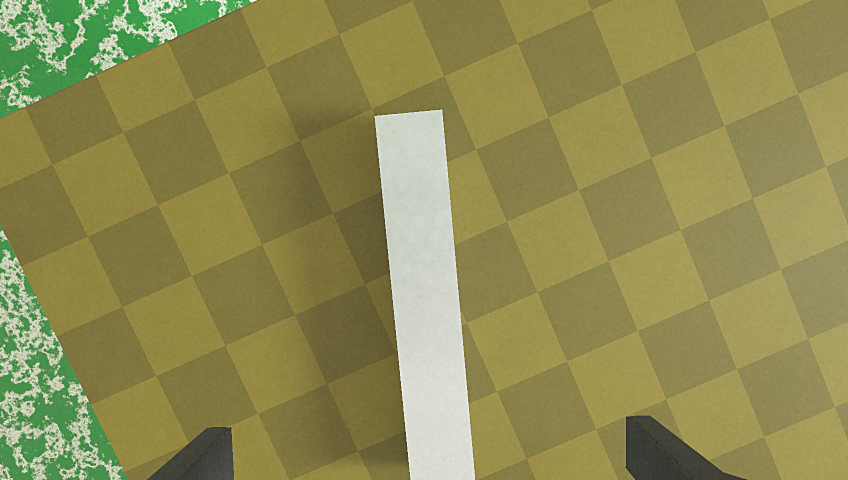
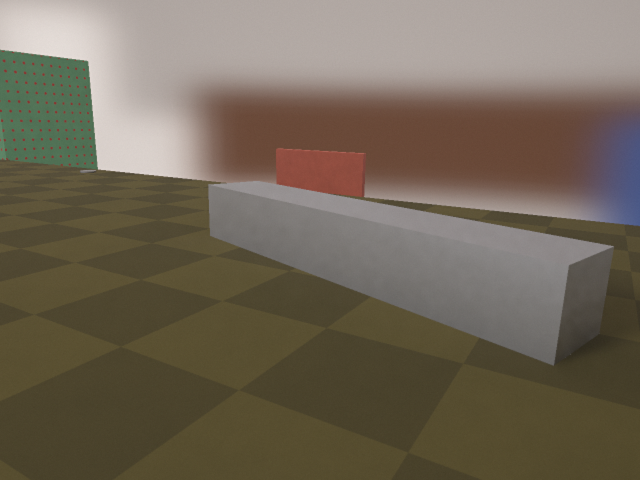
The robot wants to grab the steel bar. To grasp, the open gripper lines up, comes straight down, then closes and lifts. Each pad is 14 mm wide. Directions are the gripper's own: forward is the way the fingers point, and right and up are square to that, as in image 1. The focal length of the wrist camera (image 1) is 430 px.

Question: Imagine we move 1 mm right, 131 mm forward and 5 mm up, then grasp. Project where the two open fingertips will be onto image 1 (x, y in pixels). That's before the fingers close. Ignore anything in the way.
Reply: [337, 315] and [519, 310]

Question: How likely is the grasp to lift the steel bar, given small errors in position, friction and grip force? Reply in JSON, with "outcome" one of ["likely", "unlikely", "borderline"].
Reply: {"outcome": "borderline"}

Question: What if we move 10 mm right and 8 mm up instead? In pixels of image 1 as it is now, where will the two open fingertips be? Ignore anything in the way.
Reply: [268, 422] and [662, 411]

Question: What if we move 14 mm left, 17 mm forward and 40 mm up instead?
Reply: [203, 290] and [550, 281]

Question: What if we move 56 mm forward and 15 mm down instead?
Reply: [298, 411] and [558, 404]
